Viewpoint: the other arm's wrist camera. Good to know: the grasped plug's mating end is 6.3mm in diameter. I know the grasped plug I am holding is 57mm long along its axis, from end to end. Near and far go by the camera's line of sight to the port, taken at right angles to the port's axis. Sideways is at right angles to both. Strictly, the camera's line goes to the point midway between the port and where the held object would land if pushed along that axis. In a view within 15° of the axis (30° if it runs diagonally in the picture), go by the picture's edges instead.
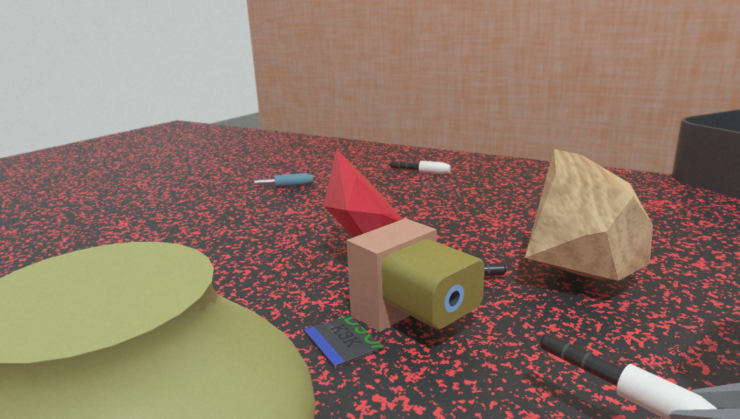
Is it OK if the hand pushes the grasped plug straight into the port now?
Yes. It's lined up and straight, so slide it straight in.
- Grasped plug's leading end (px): (543, 340)
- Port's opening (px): (454, 298)
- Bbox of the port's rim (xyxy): [448, 290, 459, 306]
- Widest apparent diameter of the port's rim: 17 px
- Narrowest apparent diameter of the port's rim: 9 px
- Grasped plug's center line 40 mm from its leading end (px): (656, 394)
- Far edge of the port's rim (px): (458, 300)
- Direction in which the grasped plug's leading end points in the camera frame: [-0.65, -0.25, 0.72]
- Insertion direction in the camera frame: [-0.66, -0.24, 0.72]
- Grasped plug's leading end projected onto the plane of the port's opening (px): (454, 298)
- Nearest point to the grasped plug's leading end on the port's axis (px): (543, 340)
